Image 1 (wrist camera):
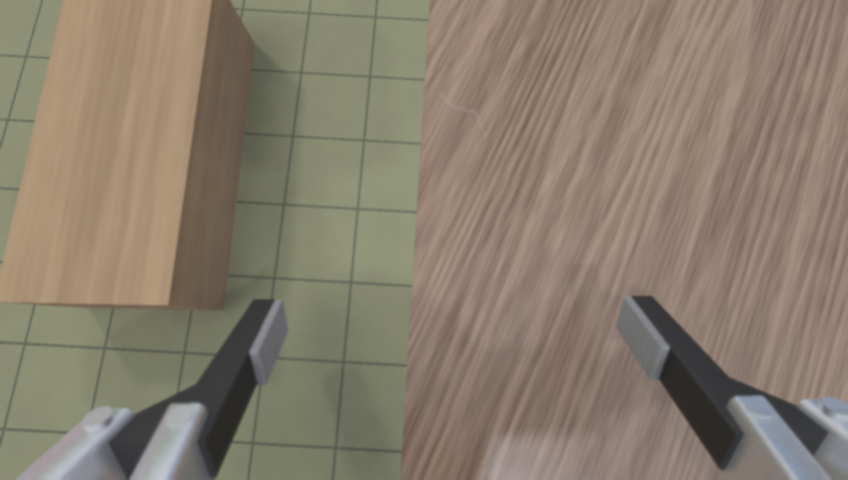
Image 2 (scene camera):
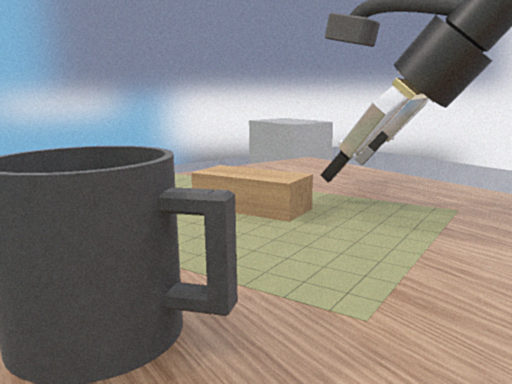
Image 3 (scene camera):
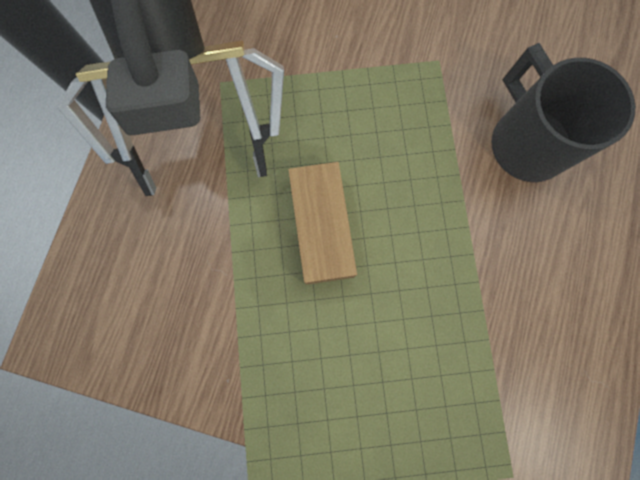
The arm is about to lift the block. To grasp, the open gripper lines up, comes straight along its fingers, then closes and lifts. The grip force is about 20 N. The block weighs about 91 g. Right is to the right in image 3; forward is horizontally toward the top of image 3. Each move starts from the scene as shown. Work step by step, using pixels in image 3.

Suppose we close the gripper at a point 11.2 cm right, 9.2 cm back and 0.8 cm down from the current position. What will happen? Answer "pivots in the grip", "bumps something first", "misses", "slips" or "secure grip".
Open fingertips: [278, 294] and [381, 275]
Their height above the table: 1.6 cm
Way in: clear.
The fingers overlap it by 2.6 cm from their tips.
Width at the pads: 4.5 cm
Once gripped, the pads press on it head-on.
Weight: about 91 g
Center of mass: [321, 224]
The pads can hold that.
Answer: secure grip

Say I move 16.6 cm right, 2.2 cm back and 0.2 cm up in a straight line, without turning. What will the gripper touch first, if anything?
Path of the gripper's tip: [207, 183] to [390, 206]
Height above the table: 2.4 cm to 2.7 cm
After 2.1 cm, a finger hits the block at [288, 168].
Answer: The block

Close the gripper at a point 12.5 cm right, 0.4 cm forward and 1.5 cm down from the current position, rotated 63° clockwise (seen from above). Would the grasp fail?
Open fingertips: [313, 146] and [373, 222]
Their height above the table: 0.9 cm
Way in: clear.
The fingers overlap it by 1.1 cm from their tips.
They only catch its edge, so the first finger pushes it aside.
Answer: Yes.
